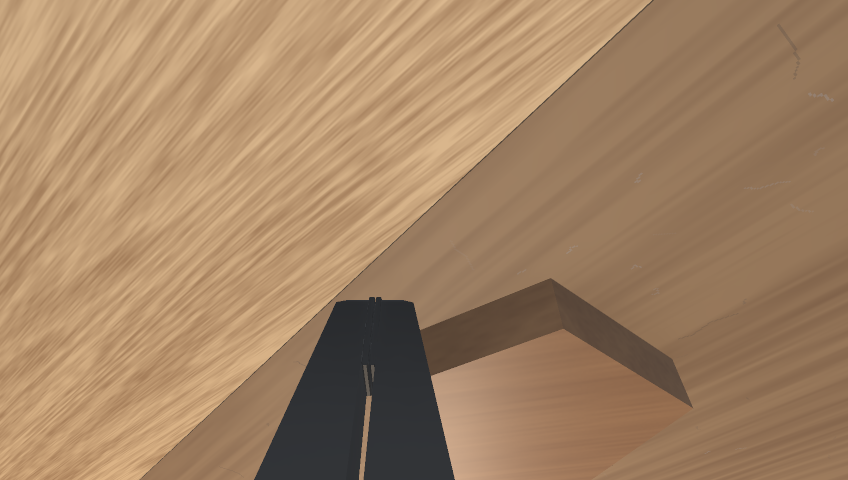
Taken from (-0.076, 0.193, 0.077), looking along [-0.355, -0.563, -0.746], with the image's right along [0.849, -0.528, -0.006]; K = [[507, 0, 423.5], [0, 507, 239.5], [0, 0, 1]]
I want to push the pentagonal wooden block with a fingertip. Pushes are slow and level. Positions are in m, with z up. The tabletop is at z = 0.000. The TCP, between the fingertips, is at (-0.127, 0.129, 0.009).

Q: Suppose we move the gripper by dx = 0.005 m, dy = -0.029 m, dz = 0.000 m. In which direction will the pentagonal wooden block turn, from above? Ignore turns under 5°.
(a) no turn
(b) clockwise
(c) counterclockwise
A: a

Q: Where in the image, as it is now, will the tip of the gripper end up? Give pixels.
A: (467, 374)

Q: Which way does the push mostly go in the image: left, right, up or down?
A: right

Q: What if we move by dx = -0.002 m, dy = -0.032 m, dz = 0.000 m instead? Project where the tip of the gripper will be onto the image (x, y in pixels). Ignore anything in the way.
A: (445, 389)
